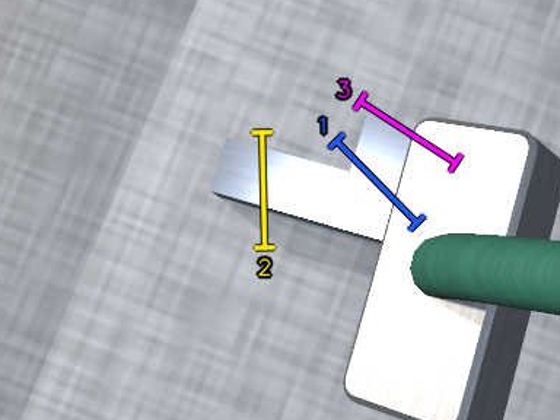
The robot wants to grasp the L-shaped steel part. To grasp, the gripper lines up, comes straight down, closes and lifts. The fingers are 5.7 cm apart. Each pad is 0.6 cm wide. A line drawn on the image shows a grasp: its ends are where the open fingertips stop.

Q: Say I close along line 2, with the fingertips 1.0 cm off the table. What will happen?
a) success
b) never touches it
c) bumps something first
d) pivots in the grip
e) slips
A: d
